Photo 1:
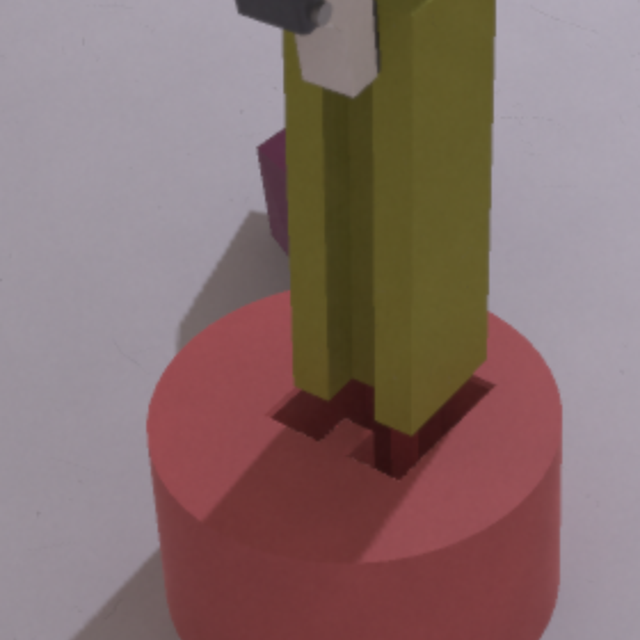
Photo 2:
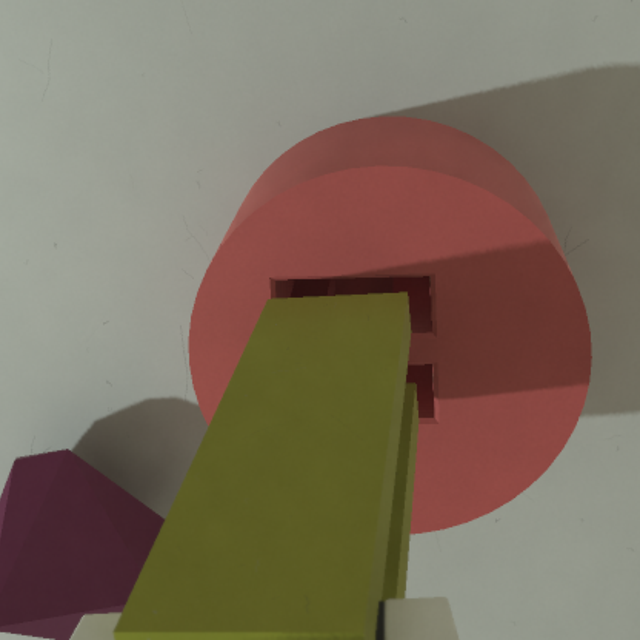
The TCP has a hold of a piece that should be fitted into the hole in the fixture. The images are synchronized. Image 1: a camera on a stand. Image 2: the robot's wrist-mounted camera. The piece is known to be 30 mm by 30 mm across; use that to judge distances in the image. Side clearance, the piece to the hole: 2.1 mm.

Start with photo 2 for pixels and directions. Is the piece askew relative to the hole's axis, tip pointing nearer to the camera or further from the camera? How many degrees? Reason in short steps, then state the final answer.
If it were straight, the piece would be seen about 26° from end-on
It's seen about 27° from end-on
Its tail end leans 27 - 26 = 1° further from the camera, so its tip points nearer to the camera
Answer: Nearer, 1°

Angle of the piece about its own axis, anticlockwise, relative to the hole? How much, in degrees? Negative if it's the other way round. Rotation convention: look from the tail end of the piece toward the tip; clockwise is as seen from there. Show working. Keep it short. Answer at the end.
Across its tip, its midline runs from (275, 362) to (413, 357)
Matched to the hole, that would run from (275, 359) to (413, 360)
So it's rolled about 3° anticlockwise
Answer: 3

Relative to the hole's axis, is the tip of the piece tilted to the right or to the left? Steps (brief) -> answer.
Tip at (343, 360)
50 mm back along its center line: (311, 491)
If it were straight, that would be at (325, 491)
The difference has a component of 14.1 px to the left
At about 5.92 px/mm, that's 14.1 / 5.92 = 2.4 mm
Its tail end leans asin(2.4 / 50) = 3° that way, so its tip points to the right
Answer: Right
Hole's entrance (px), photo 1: (380, 400)
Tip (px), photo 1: (390, 372)
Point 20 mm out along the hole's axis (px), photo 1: (377, 330)
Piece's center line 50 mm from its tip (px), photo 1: (390, 182)
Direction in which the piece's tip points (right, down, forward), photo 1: [0.03, 0.78, 0.62]
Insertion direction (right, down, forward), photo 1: [0.06, 0.76, 0.65]
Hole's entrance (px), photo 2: (355, 351)
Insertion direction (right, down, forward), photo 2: [0.08, -0.28, 0.96]
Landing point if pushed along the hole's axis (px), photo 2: (345, 346)
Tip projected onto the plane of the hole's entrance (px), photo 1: (391, 397)

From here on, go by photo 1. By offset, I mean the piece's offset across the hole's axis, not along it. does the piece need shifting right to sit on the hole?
no

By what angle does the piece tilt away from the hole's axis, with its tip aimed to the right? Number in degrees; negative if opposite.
-2

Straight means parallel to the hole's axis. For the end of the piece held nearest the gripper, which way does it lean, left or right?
right
